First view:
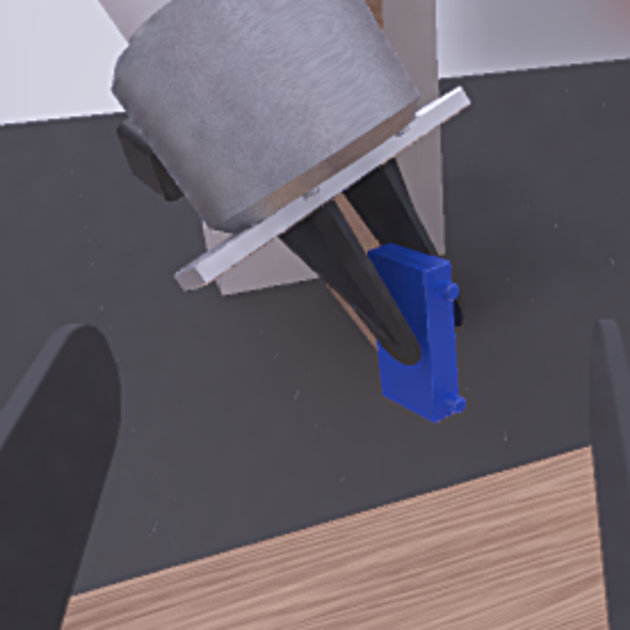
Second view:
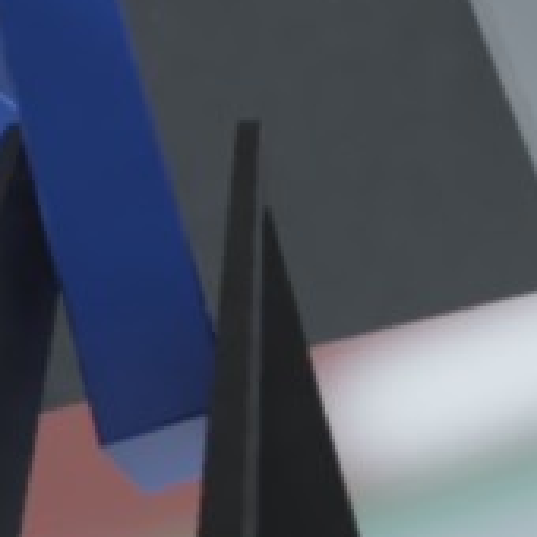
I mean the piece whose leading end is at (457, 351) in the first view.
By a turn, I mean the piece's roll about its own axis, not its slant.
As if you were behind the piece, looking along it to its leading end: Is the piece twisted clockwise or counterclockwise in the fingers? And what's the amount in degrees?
counterclockwise, 17.2°
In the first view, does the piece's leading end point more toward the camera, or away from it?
toward
